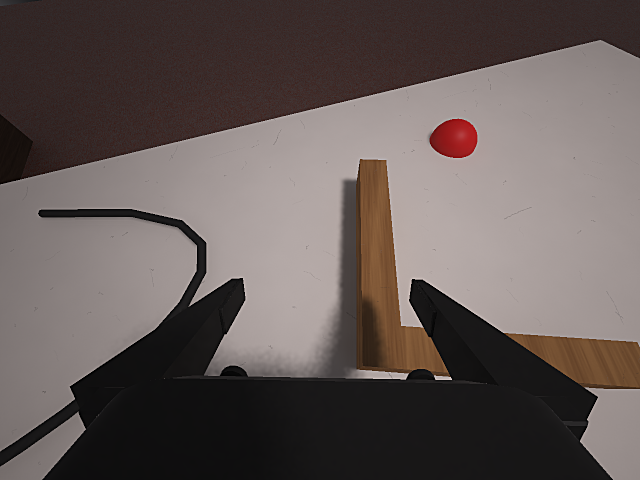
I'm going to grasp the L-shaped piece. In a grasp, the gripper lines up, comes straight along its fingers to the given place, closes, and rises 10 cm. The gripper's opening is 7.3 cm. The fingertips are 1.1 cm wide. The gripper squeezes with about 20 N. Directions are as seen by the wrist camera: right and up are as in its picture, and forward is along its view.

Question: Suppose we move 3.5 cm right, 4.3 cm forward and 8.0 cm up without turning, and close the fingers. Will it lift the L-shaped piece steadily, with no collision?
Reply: No

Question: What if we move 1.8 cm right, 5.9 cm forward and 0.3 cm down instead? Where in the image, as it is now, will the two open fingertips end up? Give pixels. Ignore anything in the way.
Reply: (297, 276) and (405, 276)

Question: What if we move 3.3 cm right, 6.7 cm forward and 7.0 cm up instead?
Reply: (318, 172) and (421, 171)

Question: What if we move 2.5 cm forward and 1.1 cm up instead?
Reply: (258, 259) and (393, 259)

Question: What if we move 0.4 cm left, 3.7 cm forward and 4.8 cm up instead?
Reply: (257, 196) and (380, 195)
